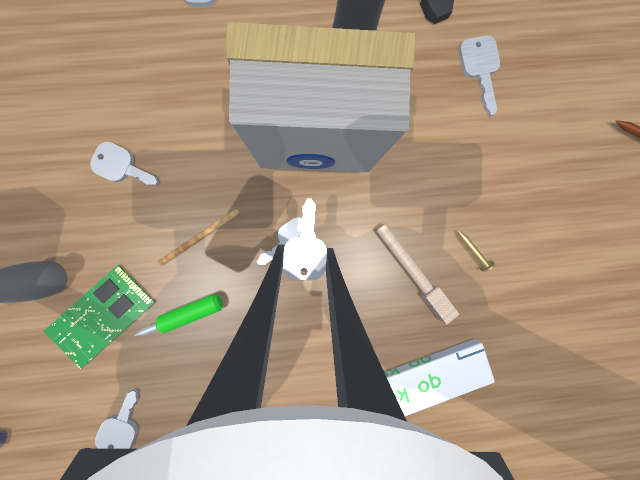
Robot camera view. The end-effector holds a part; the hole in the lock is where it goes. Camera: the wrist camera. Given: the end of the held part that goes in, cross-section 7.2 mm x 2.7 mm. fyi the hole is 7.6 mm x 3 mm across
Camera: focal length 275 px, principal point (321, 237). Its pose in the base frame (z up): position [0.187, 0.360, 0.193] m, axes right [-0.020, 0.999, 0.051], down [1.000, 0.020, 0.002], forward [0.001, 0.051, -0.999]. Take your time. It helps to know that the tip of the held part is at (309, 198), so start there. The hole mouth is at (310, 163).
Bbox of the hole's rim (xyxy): [304, 162, 317, 164]
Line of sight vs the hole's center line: 74.9°
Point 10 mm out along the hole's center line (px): (310, 180)
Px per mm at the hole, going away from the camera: 0.5
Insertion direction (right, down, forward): [0.02, -1.00, 0.00]
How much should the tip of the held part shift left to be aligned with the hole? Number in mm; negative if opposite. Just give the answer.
0
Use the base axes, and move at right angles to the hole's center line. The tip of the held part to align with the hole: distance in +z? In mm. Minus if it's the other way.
-6
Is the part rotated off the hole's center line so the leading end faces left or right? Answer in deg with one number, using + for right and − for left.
3.1
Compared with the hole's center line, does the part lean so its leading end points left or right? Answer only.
Right
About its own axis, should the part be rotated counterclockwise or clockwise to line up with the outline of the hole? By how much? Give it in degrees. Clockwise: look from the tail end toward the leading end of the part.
Can't tell exactly from this view: probably between 12.0° clockwise and 23.0° counterclockwise. I'd look again from closer, or from another side.
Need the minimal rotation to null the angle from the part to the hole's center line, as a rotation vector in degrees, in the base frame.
[0, -2, 3]
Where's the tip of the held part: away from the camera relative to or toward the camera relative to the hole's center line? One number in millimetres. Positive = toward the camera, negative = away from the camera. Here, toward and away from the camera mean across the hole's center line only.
6
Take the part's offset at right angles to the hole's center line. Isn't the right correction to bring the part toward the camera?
No
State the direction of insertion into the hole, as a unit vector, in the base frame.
[-1.00, 0.00, 0.00]
